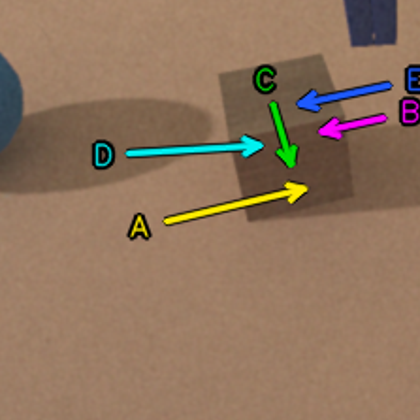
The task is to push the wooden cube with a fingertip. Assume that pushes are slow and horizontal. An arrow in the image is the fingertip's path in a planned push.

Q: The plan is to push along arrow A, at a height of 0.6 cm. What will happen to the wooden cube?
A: It slides, and turns counterclockwise by about 55° (seen from above).
